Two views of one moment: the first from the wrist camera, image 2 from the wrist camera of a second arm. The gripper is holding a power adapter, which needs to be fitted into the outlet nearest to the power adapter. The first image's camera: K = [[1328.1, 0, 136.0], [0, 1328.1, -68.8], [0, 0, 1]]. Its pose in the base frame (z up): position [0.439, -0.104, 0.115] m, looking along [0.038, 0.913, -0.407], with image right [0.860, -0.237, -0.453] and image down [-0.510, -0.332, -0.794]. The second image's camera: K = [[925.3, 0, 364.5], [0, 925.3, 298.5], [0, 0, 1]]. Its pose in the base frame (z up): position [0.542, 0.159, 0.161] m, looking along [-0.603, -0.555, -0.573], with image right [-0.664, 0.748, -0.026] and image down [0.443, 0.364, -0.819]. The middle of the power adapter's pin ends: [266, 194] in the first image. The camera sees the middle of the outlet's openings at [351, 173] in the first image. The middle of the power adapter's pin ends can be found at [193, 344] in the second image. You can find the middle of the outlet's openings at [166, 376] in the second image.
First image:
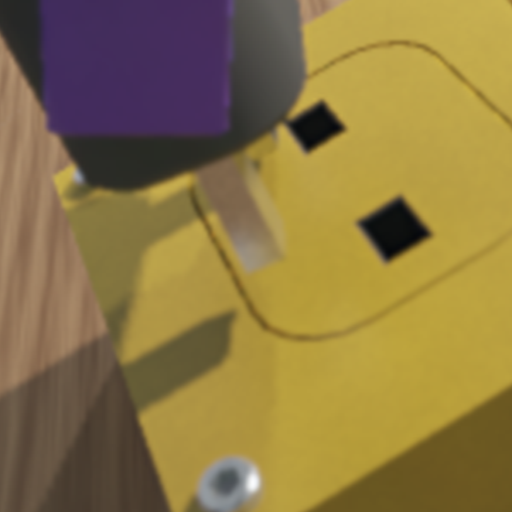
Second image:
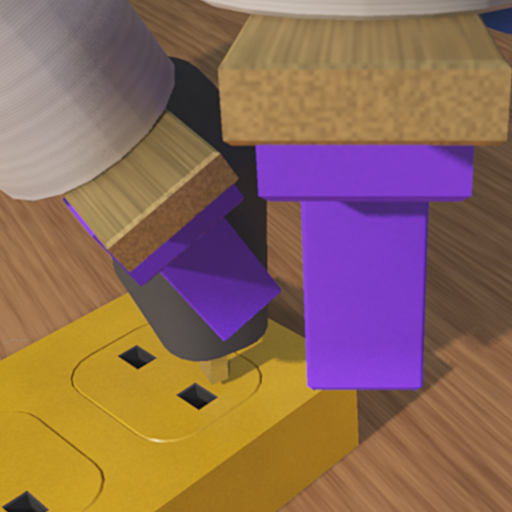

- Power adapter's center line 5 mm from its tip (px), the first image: [245, 156]
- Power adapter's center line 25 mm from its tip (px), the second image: [186, 263]
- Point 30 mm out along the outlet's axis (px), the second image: [145, 267]
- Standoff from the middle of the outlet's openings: 4 mm
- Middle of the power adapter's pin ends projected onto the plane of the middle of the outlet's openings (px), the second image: [195, 356]
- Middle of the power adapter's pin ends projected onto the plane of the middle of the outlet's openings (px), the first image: [280, 219]

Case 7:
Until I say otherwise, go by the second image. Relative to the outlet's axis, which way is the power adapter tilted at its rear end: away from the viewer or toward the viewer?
Toward

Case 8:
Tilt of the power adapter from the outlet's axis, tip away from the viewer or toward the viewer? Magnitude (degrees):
8.8 degrees away

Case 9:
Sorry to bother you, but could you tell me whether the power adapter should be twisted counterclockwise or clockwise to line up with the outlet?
Counterclockwise

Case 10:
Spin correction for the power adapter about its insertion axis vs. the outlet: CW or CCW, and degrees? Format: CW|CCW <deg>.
CCW 15.4

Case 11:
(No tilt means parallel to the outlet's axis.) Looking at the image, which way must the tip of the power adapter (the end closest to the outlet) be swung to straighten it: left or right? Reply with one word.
right

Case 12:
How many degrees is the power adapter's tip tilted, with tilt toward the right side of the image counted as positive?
-3.0°

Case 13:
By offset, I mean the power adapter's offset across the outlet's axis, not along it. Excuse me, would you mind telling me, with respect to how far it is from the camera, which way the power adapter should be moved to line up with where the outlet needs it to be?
Nearer the camera

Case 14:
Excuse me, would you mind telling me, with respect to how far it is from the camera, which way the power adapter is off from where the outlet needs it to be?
Too far from the camera

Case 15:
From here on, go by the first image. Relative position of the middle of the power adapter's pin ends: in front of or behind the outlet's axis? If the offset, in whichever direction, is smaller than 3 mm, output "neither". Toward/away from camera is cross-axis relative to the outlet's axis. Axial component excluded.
neither
